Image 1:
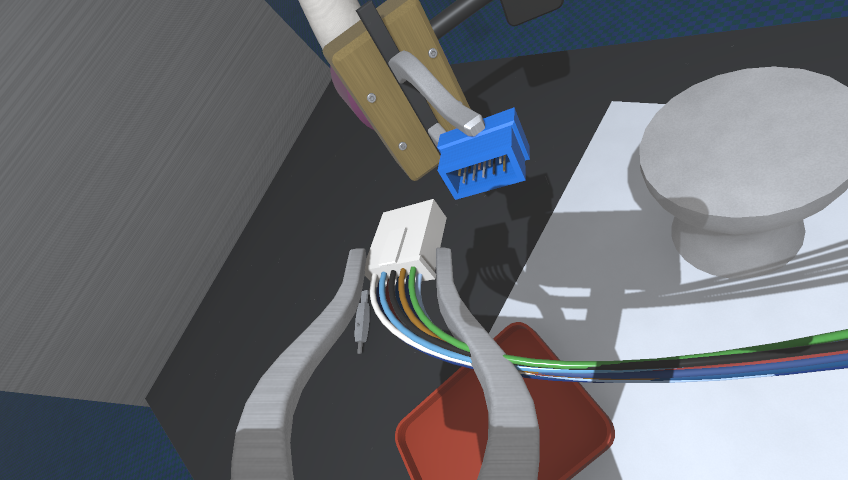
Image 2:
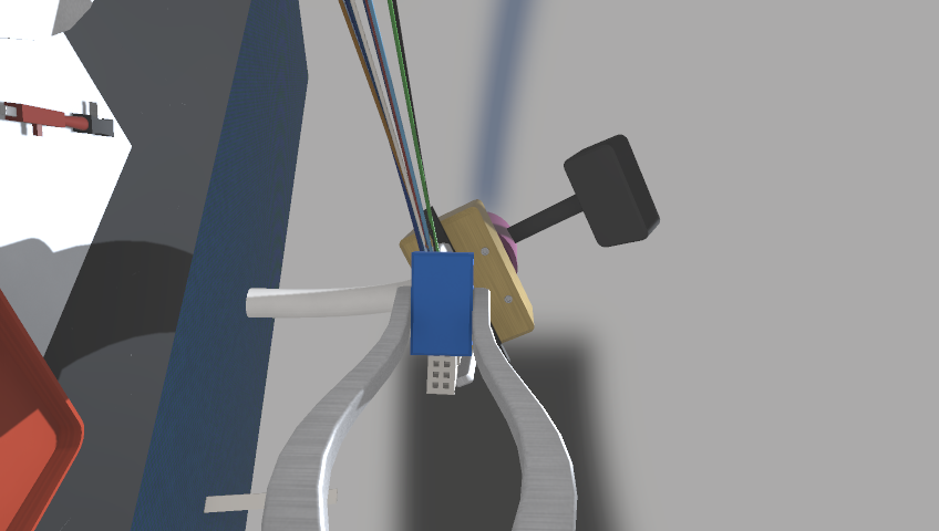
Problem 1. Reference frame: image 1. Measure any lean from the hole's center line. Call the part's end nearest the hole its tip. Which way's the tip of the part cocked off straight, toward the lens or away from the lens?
Toward
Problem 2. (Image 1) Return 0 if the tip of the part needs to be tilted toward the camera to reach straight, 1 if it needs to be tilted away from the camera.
1
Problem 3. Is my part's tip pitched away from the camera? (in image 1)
No.
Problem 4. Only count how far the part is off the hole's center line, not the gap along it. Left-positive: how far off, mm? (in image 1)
23.2 mm
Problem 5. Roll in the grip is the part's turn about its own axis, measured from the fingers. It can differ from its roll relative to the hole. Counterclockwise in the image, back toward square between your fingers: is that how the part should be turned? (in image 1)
No
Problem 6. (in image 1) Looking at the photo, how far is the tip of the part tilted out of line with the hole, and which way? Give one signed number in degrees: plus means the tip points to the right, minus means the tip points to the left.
2°
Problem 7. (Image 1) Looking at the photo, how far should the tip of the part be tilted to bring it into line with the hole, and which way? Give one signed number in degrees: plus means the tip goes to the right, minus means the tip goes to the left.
-2°
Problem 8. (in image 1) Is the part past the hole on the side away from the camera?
Yes
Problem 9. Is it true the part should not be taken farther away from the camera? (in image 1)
Yes
